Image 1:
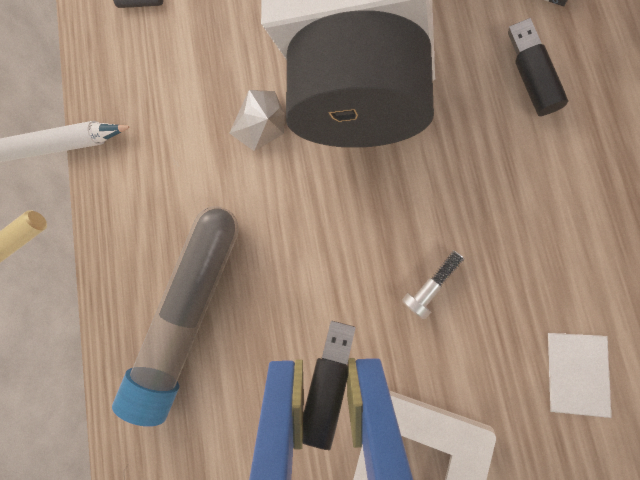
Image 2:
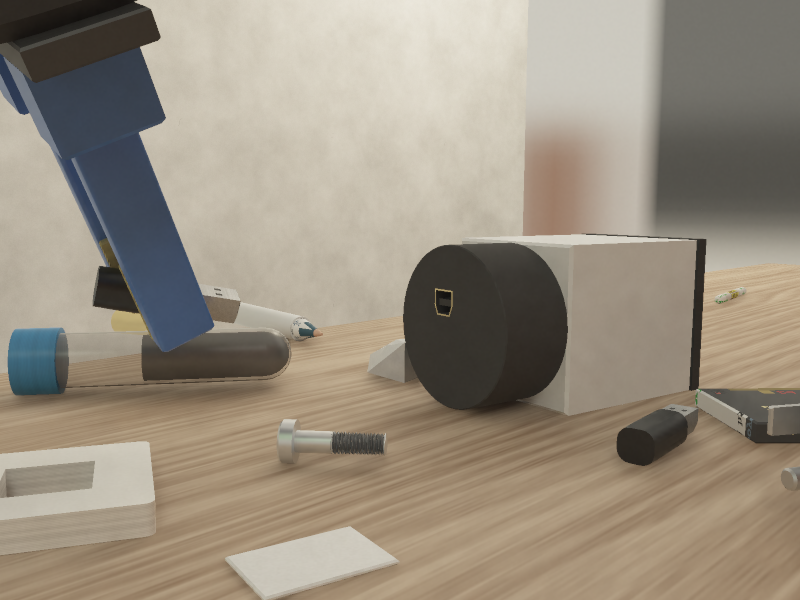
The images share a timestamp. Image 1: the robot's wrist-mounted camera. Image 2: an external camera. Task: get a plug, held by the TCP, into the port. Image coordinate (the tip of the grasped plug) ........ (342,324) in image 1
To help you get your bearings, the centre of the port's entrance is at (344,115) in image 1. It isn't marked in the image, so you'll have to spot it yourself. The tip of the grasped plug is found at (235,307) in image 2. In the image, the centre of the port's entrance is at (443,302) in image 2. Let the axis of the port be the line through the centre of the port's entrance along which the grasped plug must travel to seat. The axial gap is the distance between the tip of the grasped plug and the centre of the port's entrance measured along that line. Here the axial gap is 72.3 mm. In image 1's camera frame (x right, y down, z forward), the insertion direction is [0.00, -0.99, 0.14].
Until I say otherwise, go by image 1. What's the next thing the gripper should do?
Swing the plug's tail end 13.9 degrees right and 8.7 degrees to the far side, pivoting on its leading end. Turn it 17.4 degrees counterclockwise, as seen from its tail end. Shift the plug 1 mm right and 3 mm to the far side. Then guide it straight in.
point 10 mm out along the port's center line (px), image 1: (344,142)
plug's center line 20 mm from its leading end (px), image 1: (327,387)
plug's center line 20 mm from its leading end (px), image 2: (161,296)
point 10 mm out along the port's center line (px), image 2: (418,304)
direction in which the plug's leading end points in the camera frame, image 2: [0.90, 0.16, 0.41]
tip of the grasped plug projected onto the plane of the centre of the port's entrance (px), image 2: (443,291)
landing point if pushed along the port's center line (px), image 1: (341,111)

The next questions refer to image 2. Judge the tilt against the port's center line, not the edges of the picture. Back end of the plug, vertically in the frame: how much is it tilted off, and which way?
13.2°, up

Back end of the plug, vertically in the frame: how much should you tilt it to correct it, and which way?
13.2°, down
